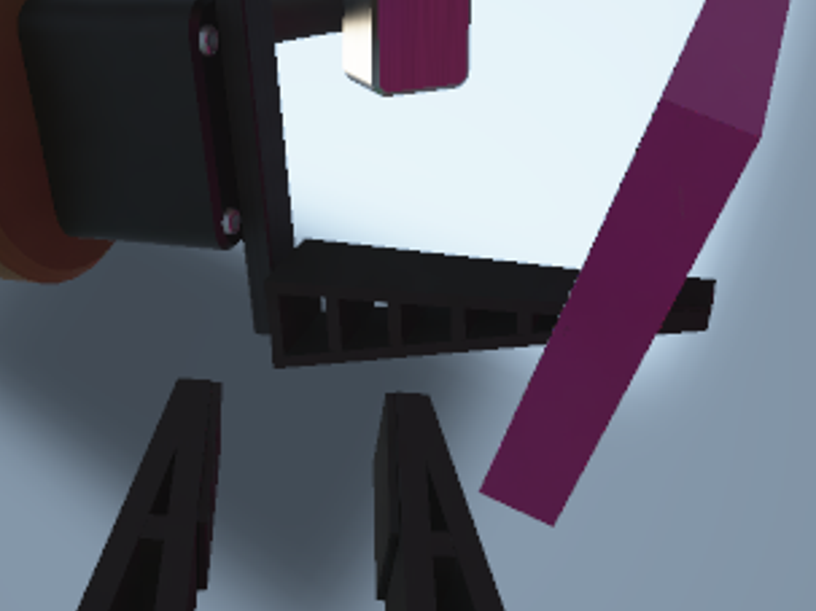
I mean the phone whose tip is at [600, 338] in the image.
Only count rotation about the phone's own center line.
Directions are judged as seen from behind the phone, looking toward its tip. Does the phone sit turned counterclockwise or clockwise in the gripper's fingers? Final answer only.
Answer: counterclockwise
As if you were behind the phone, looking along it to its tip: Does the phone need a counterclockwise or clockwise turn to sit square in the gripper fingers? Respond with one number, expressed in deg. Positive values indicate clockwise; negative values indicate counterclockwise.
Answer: +20
